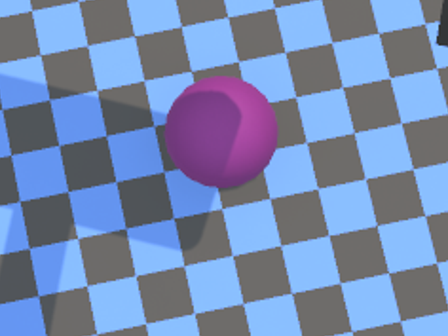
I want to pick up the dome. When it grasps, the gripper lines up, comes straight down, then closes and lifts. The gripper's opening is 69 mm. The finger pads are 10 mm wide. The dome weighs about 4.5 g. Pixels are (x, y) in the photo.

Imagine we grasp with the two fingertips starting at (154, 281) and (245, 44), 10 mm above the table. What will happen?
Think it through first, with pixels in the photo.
Way in: clear.
The fingers overlap it by 5 mm from their tips.
They meet a corner or a slope.
That's too steep for friction to hold.
Answer: It slips out of the fingers as they lift.
